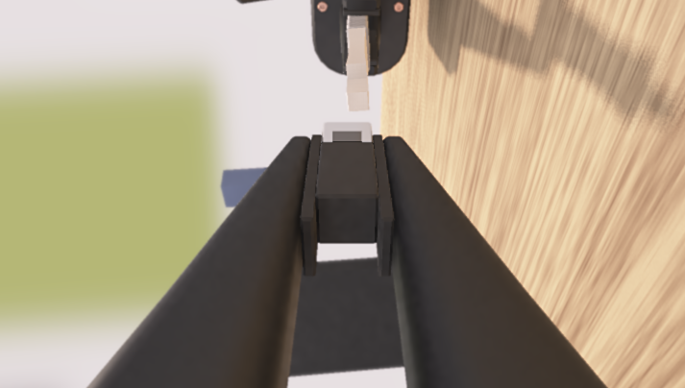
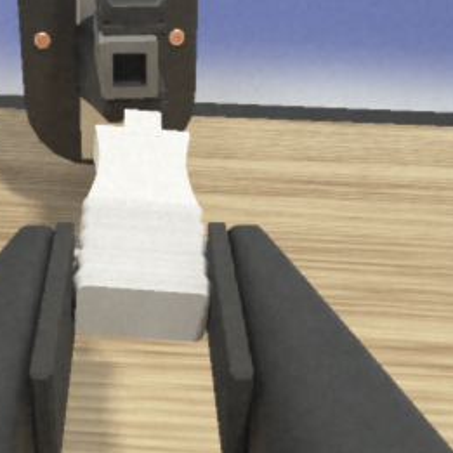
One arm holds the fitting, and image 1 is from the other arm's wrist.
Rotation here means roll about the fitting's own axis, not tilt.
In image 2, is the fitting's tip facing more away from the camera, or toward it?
away
